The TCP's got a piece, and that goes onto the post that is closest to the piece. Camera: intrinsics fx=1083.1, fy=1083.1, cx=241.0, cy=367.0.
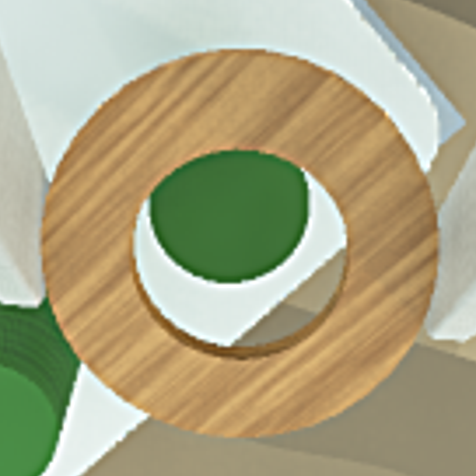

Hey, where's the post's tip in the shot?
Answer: (229,206)

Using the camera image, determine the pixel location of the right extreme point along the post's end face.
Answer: (310,206)

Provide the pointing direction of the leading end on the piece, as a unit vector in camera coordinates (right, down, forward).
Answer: [0.02, -0.39, 0.92]

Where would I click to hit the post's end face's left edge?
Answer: (148,207)

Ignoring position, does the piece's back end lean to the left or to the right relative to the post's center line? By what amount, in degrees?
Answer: Left, 2.6 deg

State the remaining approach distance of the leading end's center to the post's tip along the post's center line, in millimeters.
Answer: Unclear from nearly end-on: roughly 13 to 29 mm. A side view would help.

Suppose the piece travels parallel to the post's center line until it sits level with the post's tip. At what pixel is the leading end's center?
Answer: (236,208)

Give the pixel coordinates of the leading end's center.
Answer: (240,248)
